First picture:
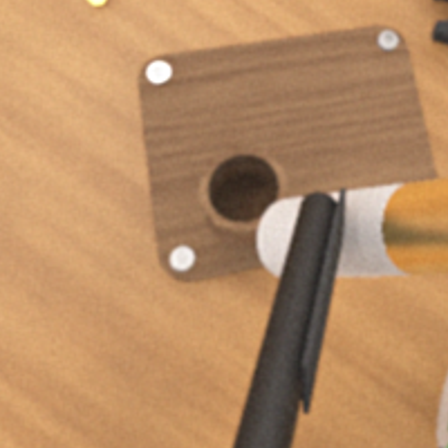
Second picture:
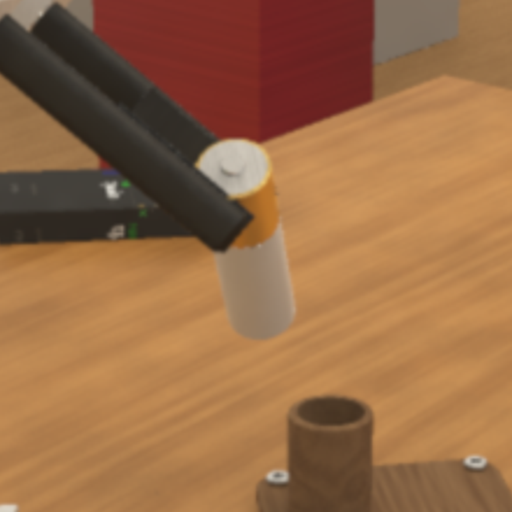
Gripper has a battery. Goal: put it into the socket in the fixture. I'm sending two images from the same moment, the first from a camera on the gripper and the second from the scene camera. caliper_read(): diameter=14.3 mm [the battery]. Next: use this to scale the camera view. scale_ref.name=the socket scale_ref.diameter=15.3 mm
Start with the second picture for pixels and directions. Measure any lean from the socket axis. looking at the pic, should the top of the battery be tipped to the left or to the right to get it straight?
right

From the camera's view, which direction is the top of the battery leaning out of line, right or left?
Left

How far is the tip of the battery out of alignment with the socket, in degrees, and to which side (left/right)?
5 degrees, right

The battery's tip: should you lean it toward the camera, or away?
toward

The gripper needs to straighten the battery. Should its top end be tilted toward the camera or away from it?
away

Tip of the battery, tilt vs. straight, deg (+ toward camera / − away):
-34°

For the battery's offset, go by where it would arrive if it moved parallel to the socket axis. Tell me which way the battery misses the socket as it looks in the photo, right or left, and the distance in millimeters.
Left, 14.9 millimeters

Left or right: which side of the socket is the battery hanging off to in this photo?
left

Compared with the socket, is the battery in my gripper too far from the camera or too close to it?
It's too close to the camera.
